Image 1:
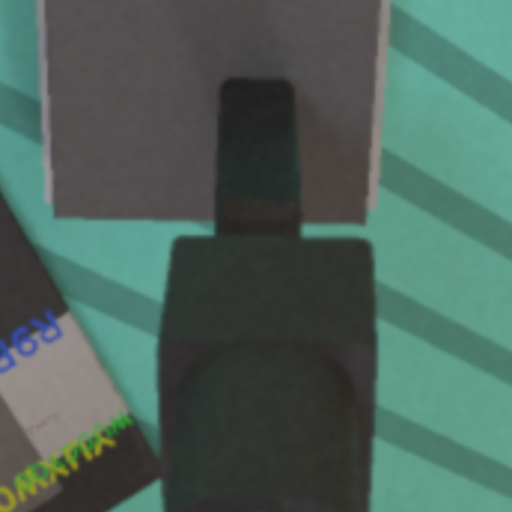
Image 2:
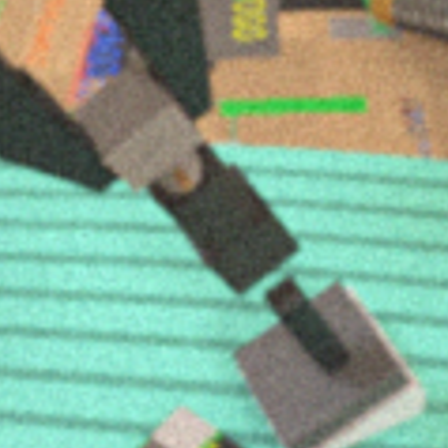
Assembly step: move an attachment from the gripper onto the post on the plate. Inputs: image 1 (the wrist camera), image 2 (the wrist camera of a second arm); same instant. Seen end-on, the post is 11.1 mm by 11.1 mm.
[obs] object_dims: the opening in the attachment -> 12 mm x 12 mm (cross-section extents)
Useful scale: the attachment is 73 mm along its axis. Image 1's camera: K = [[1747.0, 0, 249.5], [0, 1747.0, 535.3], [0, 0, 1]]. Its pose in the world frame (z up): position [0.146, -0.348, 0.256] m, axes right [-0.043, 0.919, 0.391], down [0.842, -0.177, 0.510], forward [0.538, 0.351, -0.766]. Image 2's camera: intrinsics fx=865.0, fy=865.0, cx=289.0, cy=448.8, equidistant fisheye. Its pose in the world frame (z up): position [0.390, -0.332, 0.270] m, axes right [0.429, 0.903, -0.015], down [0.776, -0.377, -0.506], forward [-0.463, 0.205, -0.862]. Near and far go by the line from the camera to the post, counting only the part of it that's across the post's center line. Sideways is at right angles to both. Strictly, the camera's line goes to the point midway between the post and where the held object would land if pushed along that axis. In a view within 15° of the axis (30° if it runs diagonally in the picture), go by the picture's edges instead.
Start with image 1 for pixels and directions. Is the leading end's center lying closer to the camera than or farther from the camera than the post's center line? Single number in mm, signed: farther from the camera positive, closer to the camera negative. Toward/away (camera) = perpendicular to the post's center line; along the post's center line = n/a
-1.4
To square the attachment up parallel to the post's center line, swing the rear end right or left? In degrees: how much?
right, 2°
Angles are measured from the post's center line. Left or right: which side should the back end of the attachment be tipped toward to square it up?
Right
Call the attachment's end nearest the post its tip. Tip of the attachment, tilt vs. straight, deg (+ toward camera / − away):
6°
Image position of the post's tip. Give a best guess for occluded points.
(257, 248)
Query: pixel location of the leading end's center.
(271, 321)
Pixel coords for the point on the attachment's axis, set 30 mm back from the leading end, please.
(264, 481)
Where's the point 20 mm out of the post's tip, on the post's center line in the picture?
(258, 318)
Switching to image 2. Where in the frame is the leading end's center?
(251, 247)
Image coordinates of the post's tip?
(281, 292)
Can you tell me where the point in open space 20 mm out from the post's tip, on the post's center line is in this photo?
(254, 259)
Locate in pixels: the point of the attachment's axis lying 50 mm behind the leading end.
(169, 159)
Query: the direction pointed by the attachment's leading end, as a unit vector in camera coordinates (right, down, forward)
[0.34, 0.21, 0.91]
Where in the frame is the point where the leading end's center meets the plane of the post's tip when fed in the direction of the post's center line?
(282, 286)
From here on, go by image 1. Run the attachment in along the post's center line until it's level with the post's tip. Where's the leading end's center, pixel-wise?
(269, 237)
